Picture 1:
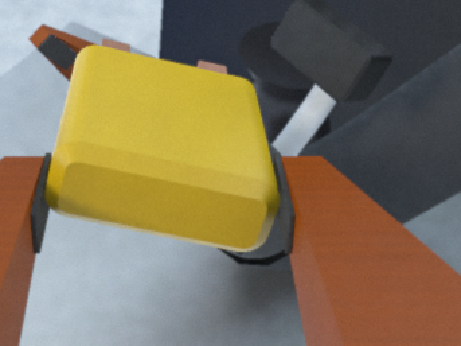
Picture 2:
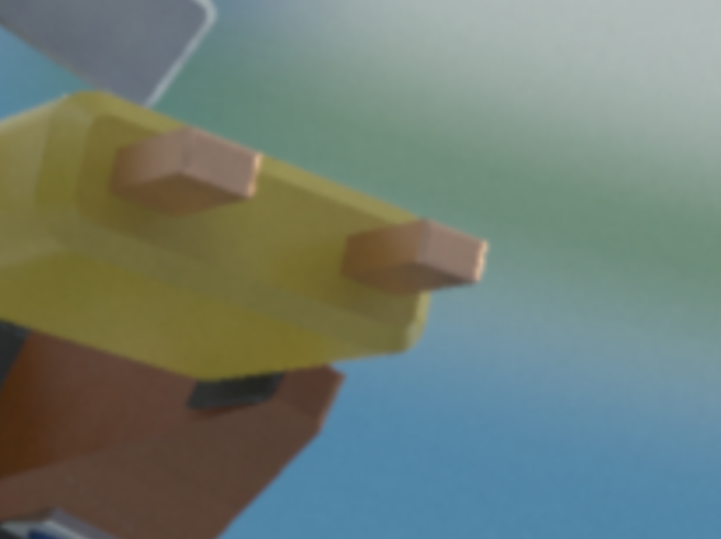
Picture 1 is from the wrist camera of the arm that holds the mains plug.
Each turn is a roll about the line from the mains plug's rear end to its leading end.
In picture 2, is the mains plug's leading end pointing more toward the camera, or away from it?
Toward
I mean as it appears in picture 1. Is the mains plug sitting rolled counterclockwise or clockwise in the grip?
Clockwise
